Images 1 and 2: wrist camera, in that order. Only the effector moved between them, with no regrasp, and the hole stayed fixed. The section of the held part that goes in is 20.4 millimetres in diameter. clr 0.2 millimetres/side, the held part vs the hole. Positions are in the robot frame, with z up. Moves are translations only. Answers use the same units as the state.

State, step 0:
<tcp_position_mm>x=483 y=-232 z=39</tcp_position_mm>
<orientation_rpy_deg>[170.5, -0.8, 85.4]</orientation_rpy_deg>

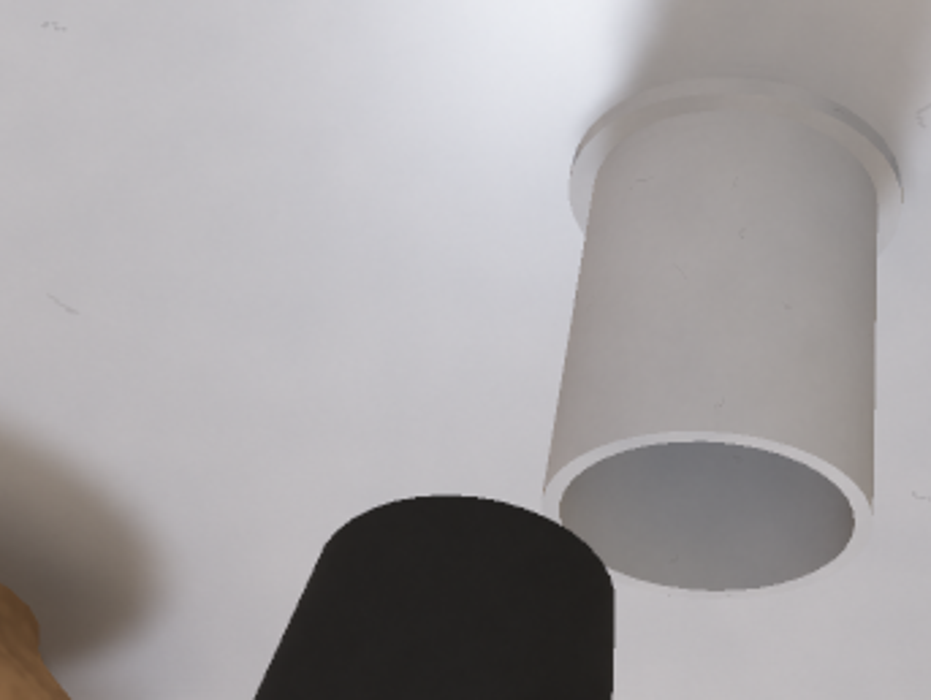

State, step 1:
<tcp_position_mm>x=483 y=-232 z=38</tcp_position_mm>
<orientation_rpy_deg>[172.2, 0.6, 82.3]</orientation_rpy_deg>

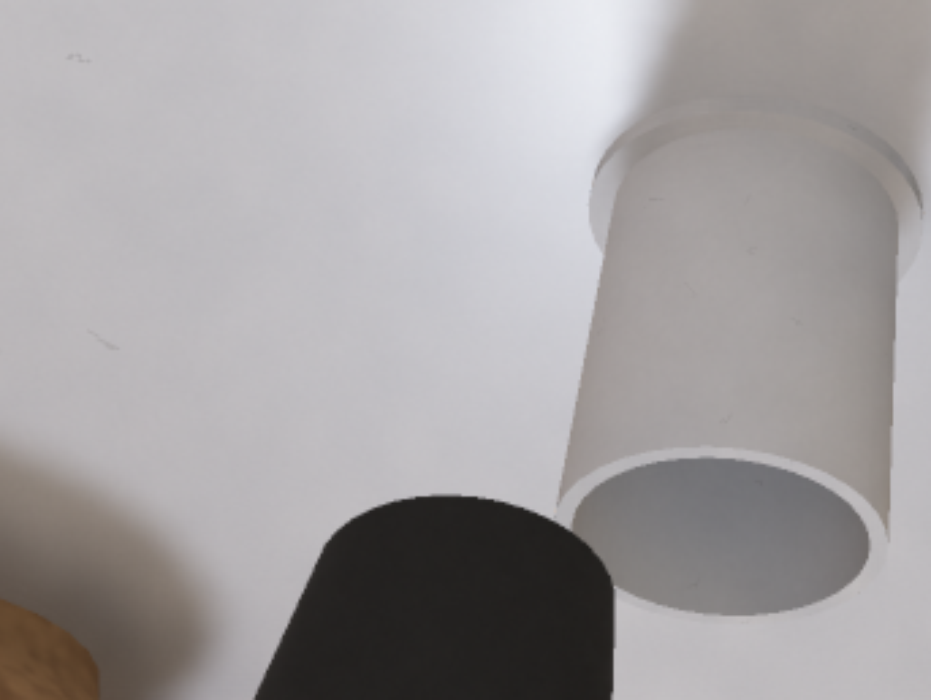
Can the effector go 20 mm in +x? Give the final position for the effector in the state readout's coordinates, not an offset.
x=503 y=-232 z=38
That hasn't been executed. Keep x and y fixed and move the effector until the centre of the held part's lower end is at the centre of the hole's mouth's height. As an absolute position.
x=483 y=-232 z=26
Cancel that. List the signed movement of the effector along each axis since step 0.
x=0 y=0 z=-1
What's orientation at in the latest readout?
[172.2, 0.6, 82.3]
